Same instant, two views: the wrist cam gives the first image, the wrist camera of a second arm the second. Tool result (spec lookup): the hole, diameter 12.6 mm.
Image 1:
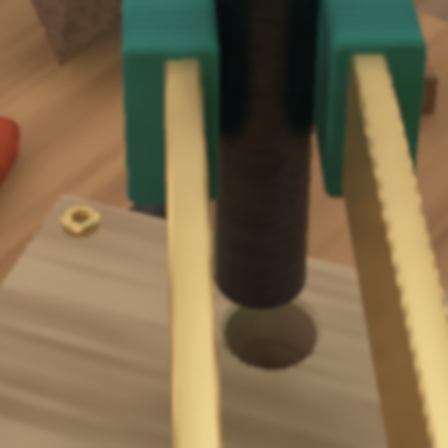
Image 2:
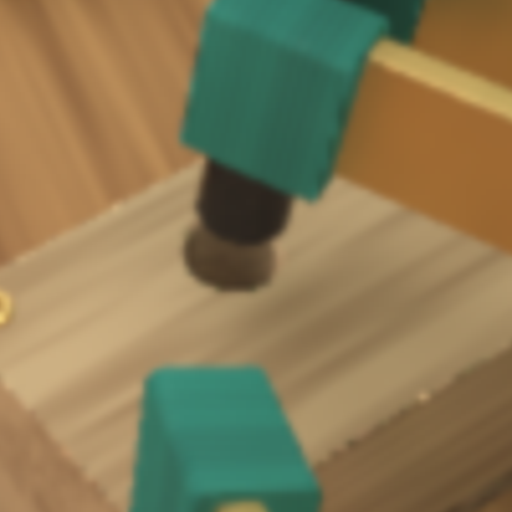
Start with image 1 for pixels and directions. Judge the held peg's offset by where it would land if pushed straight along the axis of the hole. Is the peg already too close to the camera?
Yes

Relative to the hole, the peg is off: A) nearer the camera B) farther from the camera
A

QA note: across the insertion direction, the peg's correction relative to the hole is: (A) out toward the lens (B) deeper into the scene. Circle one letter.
B

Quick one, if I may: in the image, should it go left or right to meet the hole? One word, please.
right
